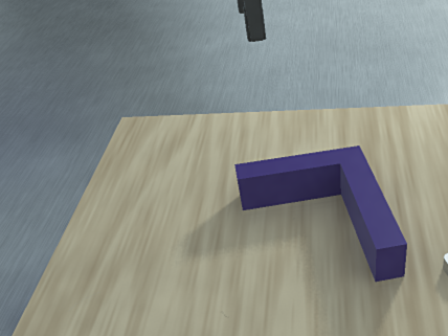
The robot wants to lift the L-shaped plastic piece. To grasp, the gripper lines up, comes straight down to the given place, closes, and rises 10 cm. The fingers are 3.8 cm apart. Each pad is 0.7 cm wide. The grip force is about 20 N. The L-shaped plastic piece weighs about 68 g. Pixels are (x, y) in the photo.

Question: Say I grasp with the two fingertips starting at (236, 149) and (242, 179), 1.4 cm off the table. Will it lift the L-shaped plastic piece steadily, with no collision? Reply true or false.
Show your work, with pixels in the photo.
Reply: Way in: a finger hits the L-shaped plastic piece at (247, 170).
Answer: false
